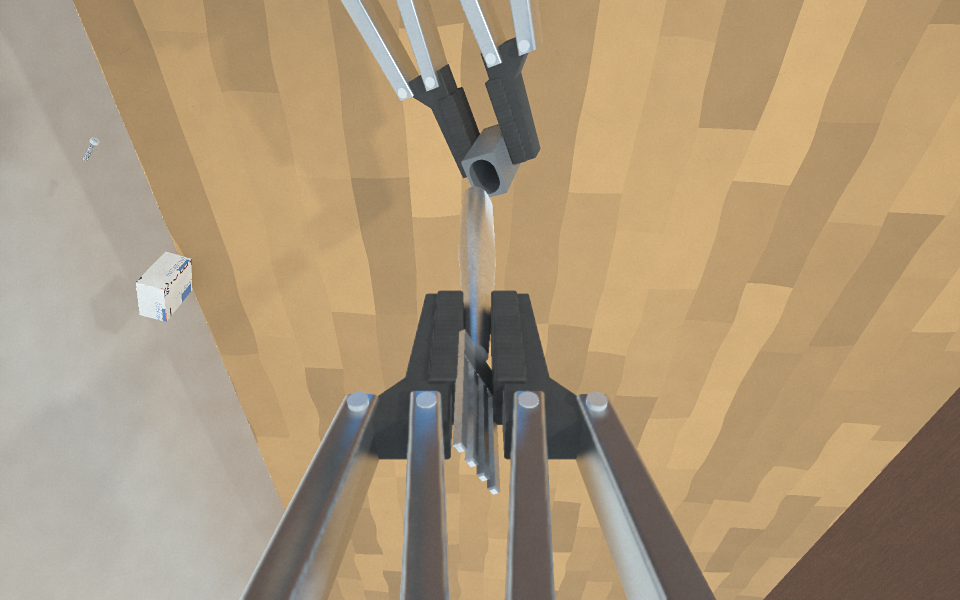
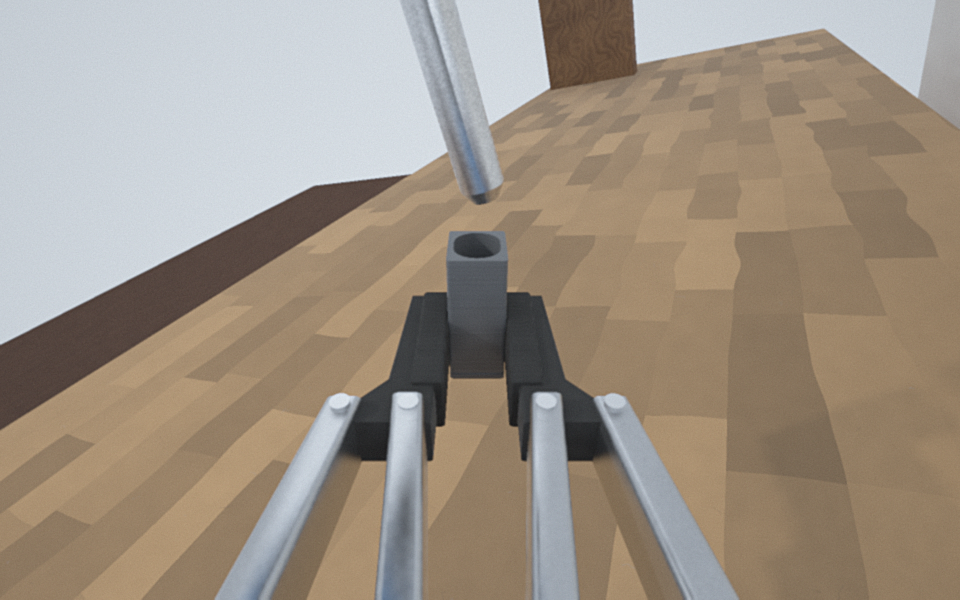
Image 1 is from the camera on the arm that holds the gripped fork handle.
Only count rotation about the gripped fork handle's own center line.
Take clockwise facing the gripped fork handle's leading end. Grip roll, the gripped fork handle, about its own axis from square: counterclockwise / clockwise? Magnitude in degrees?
27° clockwise

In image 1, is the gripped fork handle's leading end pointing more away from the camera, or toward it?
Away

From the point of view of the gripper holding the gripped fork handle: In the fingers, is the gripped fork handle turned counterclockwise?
Yes

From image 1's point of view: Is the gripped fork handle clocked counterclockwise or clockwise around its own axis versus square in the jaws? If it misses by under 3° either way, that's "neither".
Counterclockwise
